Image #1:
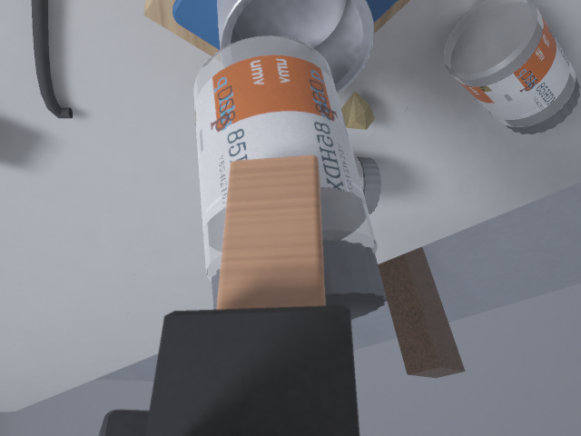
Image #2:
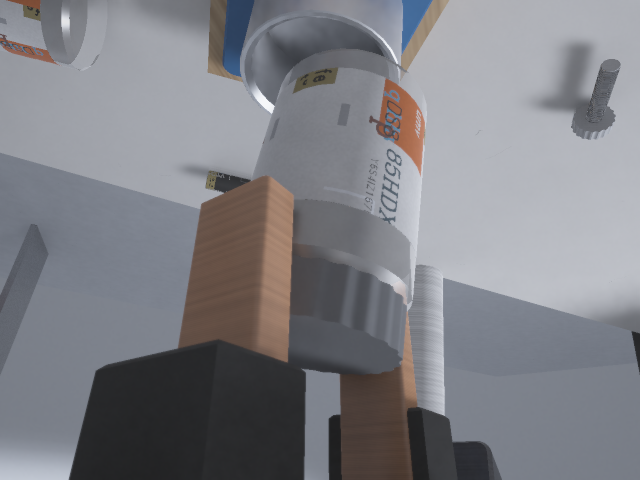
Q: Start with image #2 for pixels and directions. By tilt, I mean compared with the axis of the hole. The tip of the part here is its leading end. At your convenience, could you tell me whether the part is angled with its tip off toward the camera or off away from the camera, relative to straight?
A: Away
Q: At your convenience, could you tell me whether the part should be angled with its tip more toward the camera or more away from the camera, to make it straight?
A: Toward
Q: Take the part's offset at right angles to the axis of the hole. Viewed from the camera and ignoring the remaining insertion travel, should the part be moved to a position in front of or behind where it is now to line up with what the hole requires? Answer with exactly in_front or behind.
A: behind
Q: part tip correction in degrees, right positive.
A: -4.1
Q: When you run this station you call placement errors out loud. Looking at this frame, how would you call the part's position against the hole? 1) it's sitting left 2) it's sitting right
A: 2
